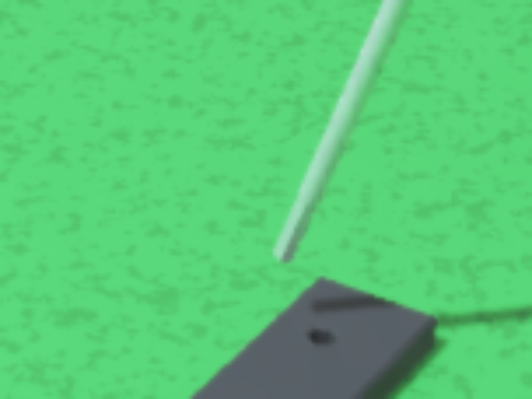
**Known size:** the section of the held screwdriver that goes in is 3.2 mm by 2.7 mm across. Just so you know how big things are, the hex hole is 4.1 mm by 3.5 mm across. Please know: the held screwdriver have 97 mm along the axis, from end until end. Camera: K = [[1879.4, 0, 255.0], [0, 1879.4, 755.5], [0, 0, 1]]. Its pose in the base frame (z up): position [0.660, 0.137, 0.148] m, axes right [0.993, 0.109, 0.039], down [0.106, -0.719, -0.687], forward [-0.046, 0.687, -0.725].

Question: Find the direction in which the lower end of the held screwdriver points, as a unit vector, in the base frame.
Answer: [-0.30, 0.12, -0.95]
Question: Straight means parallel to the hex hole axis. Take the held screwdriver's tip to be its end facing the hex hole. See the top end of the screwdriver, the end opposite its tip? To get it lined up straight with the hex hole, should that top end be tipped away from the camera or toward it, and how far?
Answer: Away from the camera, 8 degrees.
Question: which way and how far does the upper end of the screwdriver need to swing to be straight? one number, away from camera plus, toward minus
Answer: +8°
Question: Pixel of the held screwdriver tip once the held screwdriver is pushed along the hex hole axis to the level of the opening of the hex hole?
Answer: (279, 319)
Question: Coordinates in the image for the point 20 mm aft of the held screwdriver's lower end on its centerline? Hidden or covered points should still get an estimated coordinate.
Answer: (338, 134)
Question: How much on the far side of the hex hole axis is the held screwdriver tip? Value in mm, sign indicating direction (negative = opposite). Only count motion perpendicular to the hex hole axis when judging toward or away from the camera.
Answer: 3
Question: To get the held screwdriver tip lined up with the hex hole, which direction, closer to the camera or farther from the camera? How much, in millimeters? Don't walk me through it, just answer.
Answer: 3 mm closer
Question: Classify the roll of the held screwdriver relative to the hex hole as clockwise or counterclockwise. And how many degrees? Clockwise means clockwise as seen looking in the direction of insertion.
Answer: Can't tell exactly from this view: probably between 11 degrees clockwise and 49 degrees counterclockwise. A closer look or another angle would help.
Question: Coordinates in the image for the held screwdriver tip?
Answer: (283, 255)
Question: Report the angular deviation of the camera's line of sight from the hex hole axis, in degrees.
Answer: 56
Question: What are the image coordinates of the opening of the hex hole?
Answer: (322, 335)
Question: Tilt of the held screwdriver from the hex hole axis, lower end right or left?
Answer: left
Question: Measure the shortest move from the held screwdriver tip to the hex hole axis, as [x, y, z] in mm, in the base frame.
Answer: [6.0, -2.7, 0.0]
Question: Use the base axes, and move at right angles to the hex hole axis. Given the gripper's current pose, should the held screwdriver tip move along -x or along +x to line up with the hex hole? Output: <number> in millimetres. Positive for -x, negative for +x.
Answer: -6
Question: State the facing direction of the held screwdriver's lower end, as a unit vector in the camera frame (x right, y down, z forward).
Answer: [-0.32, 0.53, 0.78]
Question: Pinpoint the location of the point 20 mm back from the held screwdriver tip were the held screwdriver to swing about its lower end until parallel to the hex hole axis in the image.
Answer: (291, 111)
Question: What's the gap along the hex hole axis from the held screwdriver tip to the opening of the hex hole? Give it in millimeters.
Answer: 10 mm
